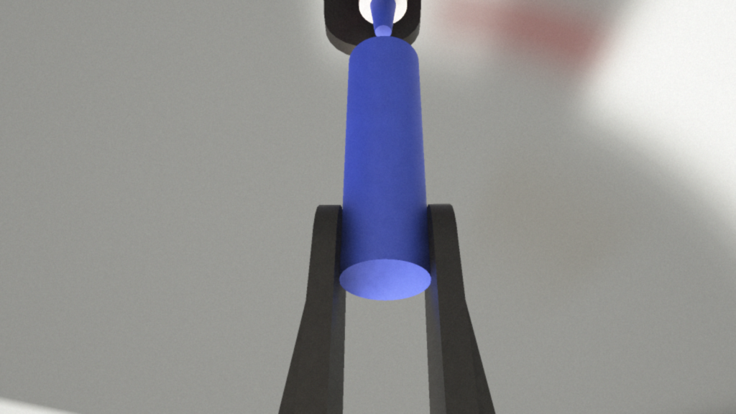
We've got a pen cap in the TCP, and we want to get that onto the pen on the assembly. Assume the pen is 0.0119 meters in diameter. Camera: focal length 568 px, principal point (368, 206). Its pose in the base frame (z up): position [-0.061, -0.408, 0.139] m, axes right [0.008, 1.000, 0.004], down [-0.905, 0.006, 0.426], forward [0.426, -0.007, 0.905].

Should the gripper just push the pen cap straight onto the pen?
Yes. It's lined up and straight, so guide it straight on.
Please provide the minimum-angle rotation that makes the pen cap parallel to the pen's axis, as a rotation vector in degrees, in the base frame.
[0, 0, 0]
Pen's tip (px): (383, 32)
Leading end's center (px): (383, 63)
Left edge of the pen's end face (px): (375, 32)
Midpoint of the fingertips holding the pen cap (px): (384, 217)
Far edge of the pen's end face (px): (383, 38)
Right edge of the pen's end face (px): (391, 31)
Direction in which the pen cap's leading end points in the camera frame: [0.01, -0.83, 0.56]
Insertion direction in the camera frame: [0.01, -0.83, 0.55]
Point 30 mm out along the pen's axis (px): (384, 138)
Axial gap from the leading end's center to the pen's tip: 10 mm
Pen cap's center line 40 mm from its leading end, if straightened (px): (385, 228)
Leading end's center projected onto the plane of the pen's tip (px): (383, 32)
